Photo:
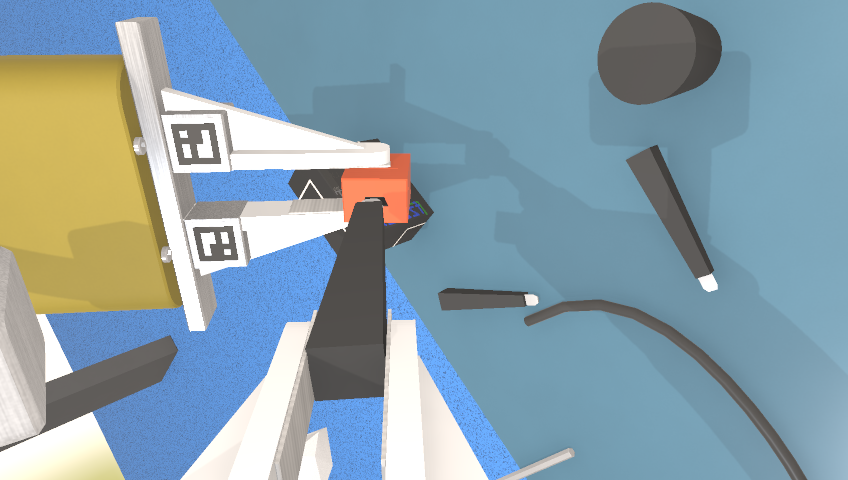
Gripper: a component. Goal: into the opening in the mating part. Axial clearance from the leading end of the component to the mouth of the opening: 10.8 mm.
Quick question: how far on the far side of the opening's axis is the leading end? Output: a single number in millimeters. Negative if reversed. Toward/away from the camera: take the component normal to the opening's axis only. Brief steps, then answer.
Leading end at (371, 200), opening at (374, 201)
Gap along the axis ≈ 10.8 mm
Pushed straight in, it lands at (375, 186)
Its miss has a component of 15.3 px closer to the camera
Scale that way ≈ 3.18 px/mm
Offset = 15.3 / 3.18 = 4.8 mm
Final answer: -4.8
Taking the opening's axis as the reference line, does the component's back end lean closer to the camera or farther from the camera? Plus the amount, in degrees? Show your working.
Leading end at (371, 200)
50 mm back along its center line: (357, 303)
If it were straight, that would be at (344, 303)
The difference has a component of 3.1 px closer to the camera
At about 4.41 px/mm, that's 3.1 / 4.41 = 0.7 mm
Its back end leans asin(0.7 / 50) = 1° that way, so its leading end points farther from the camera
Final answer: 1 degree closer
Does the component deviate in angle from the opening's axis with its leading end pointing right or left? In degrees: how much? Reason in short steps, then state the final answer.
Leading end at (371, 200)
50 mm back along its center line: (357, 303)
If it were straight, that would be at (344, 303)
The difference has a component of 12.5 px right
At about 5.33 px/mm, that's 12.5 / 5.33 = 2.3 mm
Its back end leans asin(2.3 / 50) = 3° that way, so its leading end points left
Final answer: 3 degrees left
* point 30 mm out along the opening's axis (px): (363, 250)
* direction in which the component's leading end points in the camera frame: [-0.04, -0.46, 0.89]
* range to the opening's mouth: 16.0 cm
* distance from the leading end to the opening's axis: 4.9 mm
